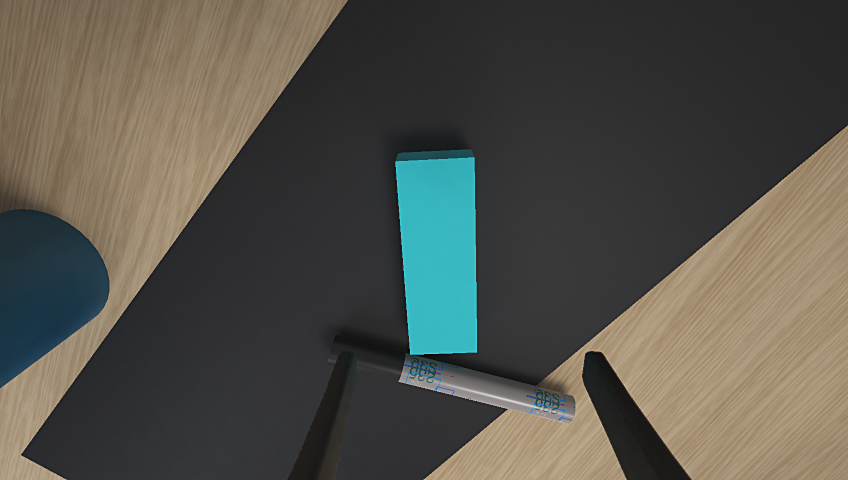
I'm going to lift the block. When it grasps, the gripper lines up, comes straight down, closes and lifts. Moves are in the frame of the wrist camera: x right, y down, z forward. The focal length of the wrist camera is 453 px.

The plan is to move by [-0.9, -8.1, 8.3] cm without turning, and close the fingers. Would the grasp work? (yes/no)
no

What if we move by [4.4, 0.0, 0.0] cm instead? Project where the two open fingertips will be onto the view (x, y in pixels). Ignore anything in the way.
[512, 365] and [740, 365]

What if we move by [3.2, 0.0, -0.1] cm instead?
[471, 366] and [701, 366]
